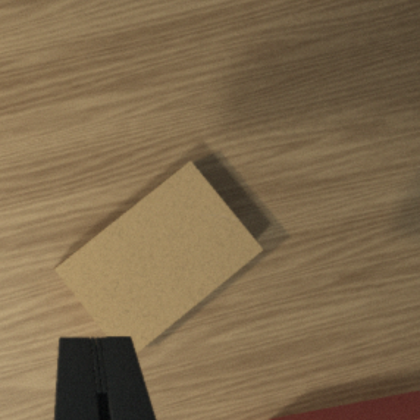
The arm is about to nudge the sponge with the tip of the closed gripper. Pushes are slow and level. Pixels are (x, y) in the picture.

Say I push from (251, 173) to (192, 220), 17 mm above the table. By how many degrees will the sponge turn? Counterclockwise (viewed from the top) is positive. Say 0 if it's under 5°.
0
